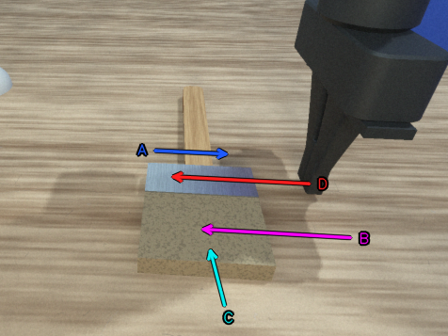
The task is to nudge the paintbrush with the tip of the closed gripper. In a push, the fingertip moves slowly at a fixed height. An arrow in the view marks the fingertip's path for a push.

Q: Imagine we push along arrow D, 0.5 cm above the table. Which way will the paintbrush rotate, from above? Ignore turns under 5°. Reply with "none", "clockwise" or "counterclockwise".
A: none
